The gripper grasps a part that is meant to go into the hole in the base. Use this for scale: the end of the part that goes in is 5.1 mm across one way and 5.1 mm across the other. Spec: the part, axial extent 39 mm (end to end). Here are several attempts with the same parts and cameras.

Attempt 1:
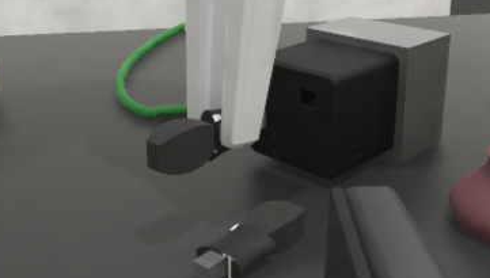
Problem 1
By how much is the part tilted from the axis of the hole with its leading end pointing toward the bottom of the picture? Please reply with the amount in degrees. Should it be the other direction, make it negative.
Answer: 0
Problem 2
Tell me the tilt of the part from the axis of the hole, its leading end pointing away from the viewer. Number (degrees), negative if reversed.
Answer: 0
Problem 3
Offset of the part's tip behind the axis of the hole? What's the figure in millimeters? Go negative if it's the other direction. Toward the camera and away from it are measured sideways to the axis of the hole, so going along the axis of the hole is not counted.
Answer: 0
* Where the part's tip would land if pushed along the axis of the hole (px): (307, 99)
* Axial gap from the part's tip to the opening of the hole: 22 mm

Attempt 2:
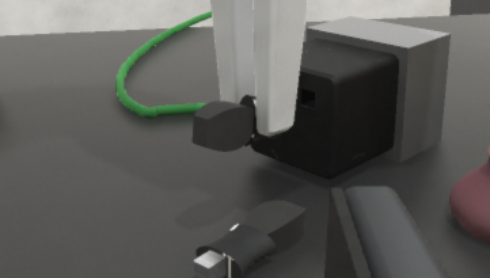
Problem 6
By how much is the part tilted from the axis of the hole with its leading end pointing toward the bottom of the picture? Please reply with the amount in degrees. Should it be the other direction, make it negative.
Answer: 5
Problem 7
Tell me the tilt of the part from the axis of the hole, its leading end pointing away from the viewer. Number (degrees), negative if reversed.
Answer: 8
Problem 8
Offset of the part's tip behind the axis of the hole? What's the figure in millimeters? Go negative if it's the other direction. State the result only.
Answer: 1
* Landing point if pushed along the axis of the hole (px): (307, 104)
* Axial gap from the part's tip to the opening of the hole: 9 mm

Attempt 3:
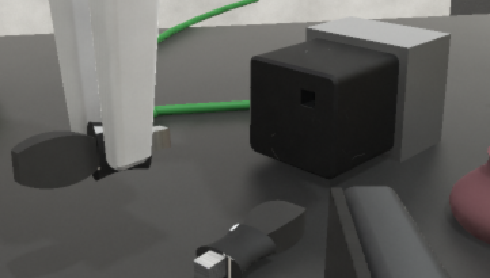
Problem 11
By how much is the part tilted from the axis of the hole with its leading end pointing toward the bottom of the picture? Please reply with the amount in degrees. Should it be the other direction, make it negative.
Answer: 7
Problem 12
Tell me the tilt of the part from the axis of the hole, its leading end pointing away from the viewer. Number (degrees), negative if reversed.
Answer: -7
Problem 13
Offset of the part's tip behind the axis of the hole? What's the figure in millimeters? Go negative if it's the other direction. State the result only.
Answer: 1
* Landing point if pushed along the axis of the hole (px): (301, 89)
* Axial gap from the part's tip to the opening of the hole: 55 mm

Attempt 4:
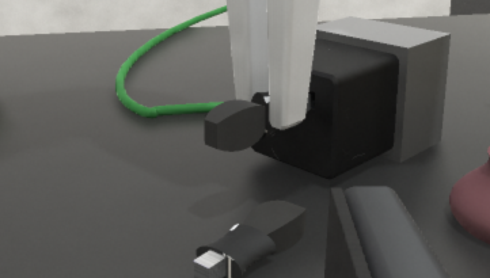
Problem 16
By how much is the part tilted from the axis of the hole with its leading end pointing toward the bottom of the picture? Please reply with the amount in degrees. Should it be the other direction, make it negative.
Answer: 0
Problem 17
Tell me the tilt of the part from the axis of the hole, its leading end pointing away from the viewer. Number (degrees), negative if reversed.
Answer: 0
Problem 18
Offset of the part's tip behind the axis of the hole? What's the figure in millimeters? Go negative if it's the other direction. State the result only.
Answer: 0
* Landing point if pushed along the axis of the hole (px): (307, 98)
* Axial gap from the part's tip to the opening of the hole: 2 mm

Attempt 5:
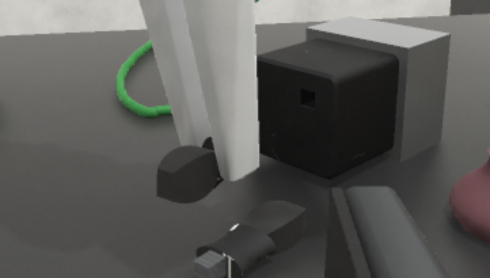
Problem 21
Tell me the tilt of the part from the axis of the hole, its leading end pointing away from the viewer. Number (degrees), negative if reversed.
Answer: 11
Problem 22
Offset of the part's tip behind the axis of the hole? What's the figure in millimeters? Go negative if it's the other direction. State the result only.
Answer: 3
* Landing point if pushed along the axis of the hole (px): (307, 121)
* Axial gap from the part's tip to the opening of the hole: 25 mm

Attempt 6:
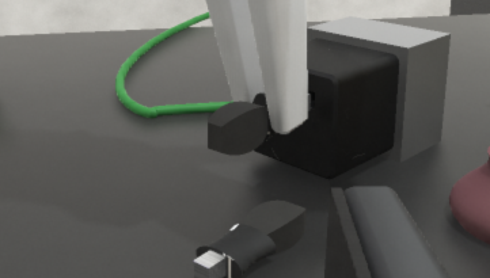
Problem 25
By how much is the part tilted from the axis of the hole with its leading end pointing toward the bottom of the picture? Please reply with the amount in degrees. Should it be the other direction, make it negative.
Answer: -2
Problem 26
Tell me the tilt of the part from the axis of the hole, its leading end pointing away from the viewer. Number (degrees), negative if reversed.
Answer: 3
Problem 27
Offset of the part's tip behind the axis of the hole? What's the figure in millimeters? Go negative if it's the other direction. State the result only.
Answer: -4
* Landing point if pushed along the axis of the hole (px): (315, 95)
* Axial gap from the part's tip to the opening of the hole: 6 mm

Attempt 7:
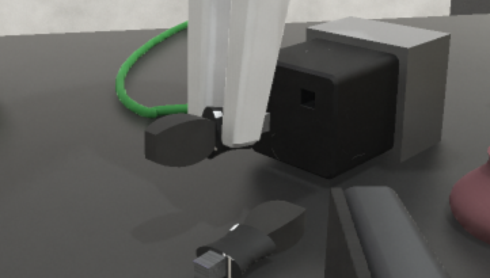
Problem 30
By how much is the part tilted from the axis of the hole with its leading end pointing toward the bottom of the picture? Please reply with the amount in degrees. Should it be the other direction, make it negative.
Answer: 5
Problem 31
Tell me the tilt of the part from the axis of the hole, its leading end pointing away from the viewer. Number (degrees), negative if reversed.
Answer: -1
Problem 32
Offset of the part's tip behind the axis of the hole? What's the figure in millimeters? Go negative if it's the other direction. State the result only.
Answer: -1
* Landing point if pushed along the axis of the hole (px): (312, 102)
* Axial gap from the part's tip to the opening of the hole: 22 mm

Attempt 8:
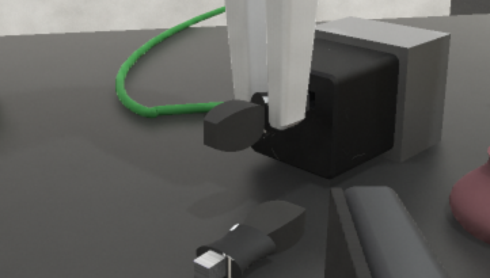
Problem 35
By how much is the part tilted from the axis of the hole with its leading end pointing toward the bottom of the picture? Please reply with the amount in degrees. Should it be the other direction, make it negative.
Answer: 0
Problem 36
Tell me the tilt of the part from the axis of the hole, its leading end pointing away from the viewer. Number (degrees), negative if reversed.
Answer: 0
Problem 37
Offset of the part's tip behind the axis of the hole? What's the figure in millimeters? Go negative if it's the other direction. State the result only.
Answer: 0
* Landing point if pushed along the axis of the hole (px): (307, 98)
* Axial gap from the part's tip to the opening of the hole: 2 mm
